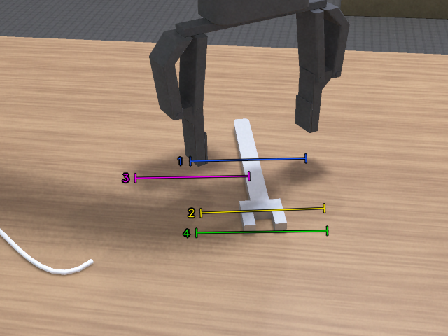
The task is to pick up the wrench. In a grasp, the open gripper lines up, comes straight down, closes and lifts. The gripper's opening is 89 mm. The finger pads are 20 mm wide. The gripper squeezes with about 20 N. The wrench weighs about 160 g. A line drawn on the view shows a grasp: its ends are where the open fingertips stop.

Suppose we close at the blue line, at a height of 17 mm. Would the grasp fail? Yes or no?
Yes
